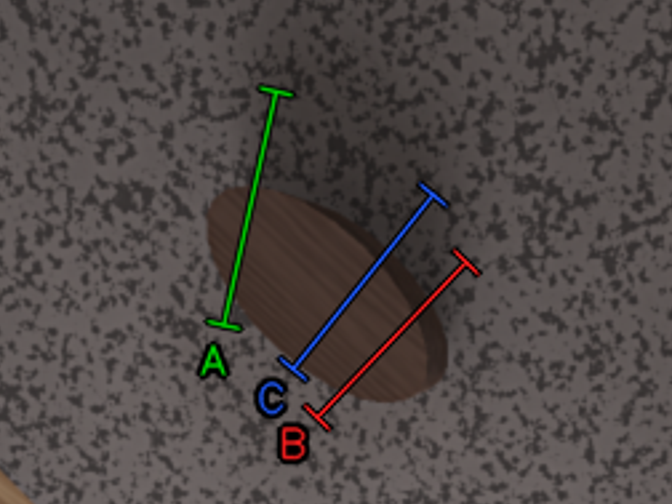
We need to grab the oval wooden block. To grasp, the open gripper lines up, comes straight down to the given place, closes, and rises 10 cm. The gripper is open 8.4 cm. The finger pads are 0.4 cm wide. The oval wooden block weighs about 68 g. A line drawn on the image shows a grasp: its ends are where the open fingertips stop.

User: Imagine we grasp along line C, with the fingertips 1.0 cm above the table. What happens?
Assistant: It's held firmly, and lifts cleanly.
